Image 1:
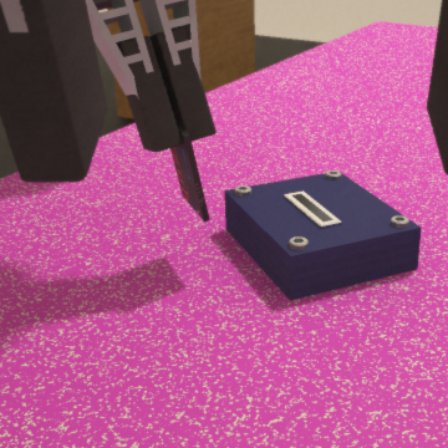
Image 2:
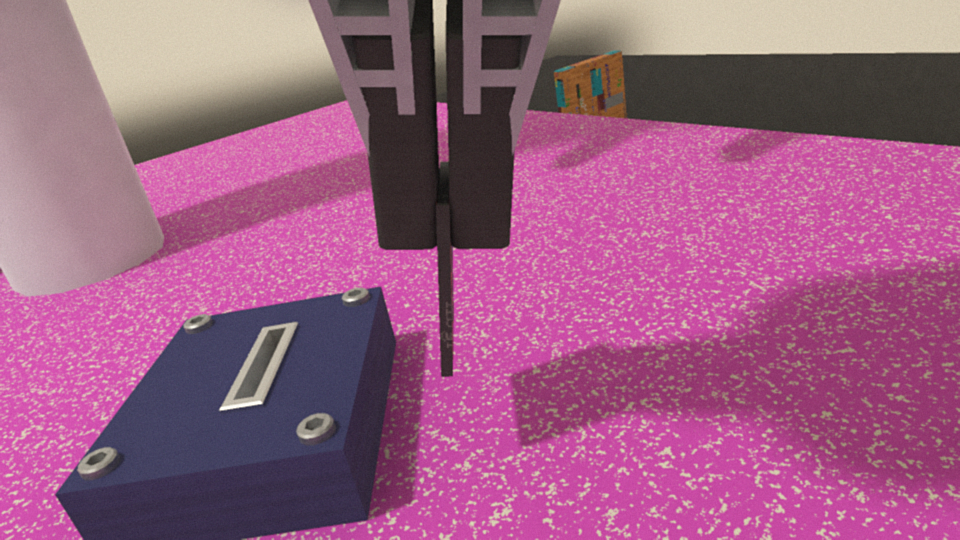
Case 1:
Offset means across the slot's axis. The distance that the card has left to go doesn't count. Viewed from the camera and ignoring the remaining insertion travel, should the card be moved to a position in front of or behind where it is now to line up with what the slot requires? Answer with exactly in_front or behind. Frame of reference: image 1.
behind
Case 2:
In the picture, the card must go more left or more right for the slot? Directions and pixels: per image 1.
More right
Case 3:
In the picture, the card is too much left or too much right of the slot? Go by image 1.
Too much left
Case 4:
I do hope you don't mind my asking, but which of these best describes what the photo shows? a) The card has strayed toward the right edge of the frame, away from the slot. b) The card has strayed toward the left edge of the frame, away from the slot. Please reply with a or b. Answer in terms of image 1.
b
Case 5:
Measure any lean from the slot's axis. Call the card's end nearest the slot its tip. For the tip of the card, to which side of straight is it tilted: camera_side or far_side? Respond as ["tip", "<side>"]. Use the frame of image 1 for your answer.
["tip", "far_side"]
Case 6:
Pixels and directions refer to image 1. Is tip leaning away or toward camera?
away
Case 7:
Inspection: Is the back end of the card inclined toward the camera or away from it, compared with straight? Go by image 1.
The back end is inclined 4.3° toward the camera.
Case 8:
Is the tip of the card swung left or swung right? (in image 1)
It's swung right.
